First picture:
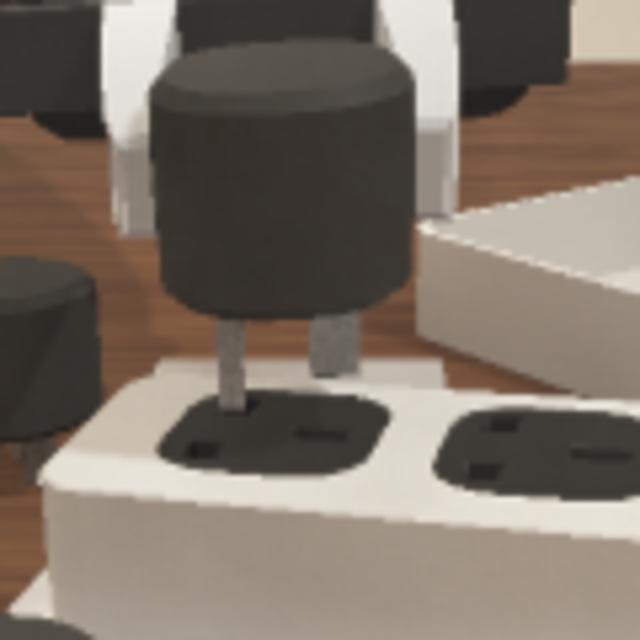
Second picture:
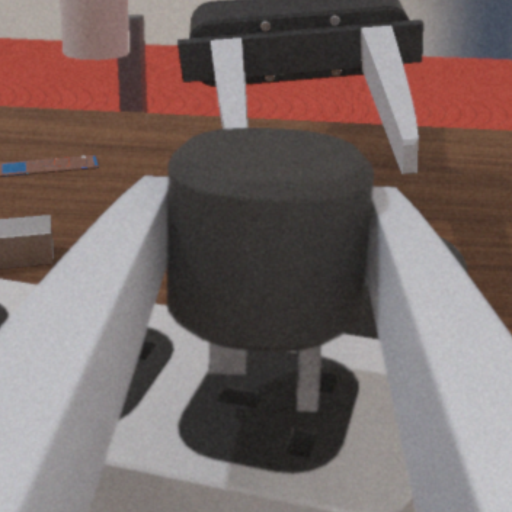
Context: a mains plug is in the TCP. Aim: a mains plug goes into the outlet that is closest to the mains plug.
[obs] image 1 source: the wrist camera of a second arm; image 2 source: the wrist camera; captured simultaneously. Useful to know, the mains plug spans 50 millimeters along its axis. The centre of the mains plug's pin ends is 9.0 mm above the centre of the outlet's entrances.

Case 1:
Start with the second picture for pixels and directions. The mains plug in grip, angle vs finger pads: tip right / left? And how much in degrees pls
0.0°

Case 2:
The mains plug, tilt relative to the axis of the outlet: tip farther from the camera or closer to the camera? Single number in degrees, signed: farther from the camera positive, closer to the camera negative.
-2.9

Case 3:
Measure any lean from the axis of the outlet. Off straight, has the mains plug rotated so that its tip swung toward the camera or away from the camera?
Toward the camera

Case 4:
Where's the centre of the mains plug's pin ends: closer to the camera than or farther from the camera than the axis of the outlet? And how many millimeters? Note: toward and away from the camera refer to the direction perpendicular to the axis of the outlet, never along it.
1.4 mm closer

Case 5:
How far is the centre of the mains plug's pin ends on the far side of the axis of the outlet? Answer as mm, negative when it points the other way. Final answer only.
-1.4

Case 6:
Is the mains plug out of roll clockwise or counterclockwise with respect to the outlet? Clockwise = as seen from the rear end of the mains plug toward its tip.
Counterclockwise

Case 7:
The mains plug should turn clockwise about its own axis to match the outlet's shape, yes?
Yes
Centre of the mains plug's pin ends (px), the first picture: (290, 376)
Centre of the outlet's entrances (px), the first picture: (276, 430)
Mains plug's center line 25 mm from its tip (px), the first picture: (285, 229)
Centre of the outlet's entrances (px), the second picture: (272, 402)
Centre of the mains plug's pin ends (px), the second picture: (261, 371)
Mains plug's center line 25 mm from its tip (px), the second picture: (266, 267)
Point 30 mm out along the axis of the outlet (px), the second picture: (274, 283)
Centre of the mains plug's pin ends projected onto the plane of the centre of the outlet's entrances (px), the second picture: (261, 406)
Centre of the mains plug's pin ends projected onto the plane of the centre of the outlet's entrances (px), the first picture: (290, 427)

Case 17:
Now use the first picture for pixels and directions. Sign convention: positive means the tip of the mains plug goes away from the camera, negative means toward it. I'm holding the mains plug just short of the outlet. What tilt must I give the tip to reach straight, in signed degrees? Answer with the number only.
-2.9

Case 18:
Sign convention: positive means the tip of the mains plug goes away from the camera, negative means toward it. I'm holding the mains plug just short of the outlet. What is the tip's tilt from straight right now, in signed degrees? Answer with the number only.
2.9
